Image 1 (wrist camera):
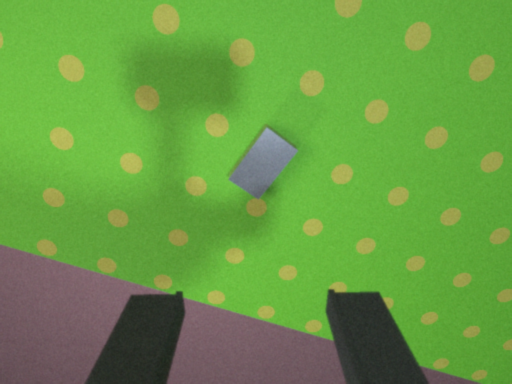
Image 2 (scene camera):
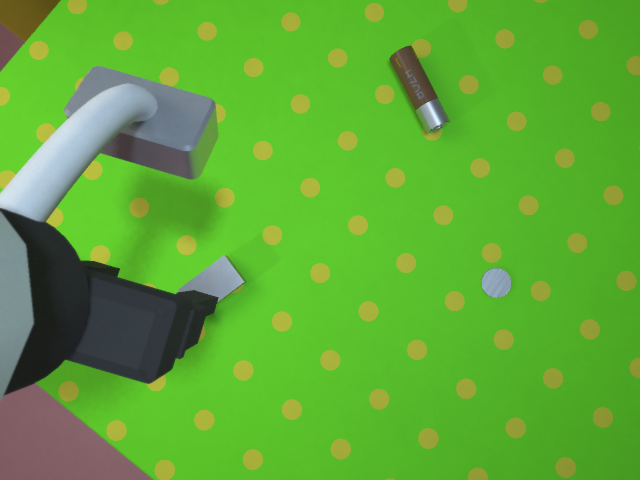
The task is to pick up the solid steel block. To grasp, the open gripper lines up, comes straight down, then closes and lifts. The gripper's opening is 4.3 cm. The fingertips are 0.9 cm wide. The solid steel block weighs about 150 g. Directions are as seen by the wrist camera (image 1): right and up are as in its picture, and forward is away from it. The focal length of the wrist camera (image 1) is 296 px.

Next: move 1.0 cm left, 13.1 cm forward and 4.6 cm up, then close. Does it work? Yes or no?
No

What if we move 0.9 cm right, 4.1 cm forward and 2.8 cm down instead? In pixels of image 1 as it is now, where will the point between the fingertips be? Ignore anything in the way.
(275, 330)

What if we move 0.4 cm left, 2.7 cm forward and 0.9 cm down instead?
(246, 299)

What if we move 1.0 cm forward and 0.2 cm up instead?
(255, 284)

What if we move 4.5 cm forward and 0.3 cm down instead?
(255, 271)
